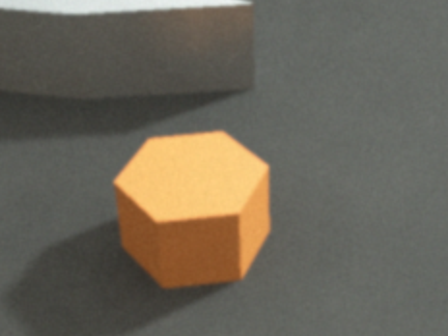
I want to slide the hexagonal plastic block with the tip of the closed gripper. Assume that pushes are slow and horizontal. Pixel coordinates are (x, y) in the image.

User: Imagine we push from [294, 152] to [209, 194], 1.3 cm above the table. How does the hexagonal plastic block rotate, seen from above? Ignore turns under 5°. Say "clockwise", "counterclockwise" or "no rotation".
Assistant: no rotation

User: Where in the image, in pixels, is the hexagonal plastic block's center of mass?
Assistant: [194, 207]

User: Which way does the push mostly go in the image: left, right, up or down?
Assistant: left
